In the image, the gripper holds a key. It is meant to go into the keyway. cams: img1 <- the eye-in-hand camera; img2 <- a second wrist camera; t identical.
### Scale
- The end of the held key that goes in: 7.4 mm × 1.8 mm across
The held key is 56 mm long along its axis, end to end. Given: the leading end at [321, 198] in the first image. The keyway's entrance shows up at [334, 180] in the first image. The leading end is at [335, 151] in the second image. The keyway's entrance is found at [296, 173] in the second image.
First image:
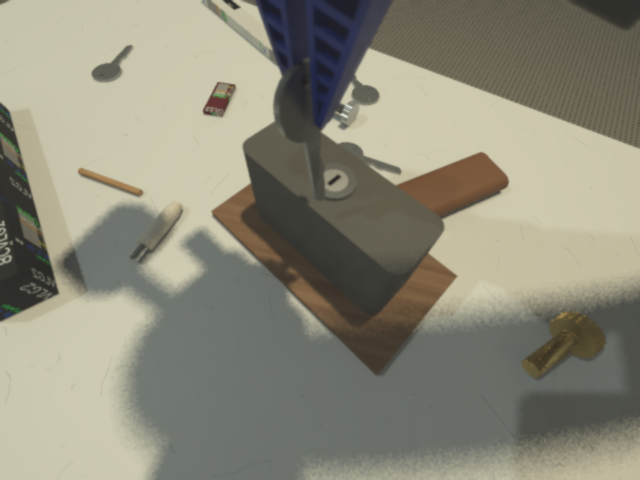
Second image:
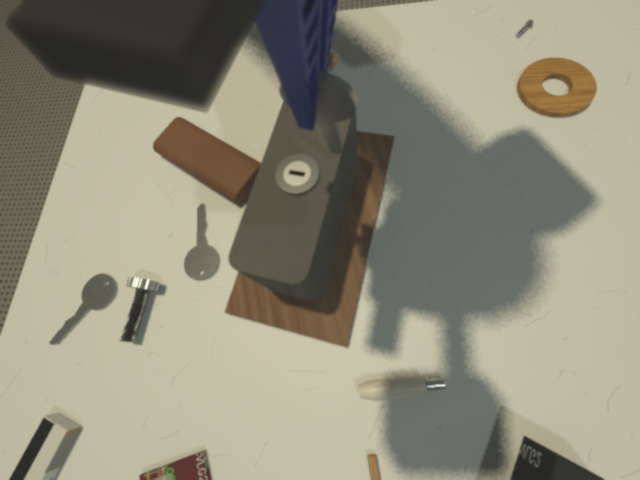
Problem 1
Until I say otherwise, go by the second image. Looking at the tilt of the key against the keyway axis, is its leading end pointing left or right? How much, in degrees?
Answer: 5° right

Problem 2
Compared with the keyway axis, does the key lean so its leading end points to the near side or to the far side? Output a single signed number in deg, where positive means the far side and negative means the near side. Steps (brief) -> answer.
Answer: If it were straight, the key would be seen about 34° from end-on
It's seen about 23° from end-on
Its top leans 34 - 23 = 11° to the near side, so its leading end points to the far side
So: 11

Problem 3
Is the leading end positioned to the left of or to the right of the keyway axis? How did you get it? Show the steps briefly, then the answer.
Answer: Leading end at [335, 151], keyway at [296, 173]
Gap along the axis ≈ 10.3 mm
Pushed straight in, it lands at [337, 164]
Its miss has a component of 41.2 px right
Scale that way ≈ 2.09 px/mm
Offset = 41.2 / 2.09 = 19.7 mm
So: Right
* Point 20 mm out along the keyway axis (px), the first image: [337, 149]
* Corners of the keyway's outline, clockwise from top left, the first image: [326, 183], [338, 174], [341, 176], [330, 186]
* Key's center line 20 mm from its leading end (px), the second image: [329, 132]
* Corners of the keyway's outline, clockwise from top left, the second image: [289, 169], [305, 172], [304, 176], [288, 174]
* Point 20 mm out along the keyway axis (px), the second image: [287, 149]
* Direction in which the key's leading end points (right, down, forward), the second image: [0.17, 0.14, 0.98]
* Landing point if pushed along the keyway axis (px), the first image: [320, 212]
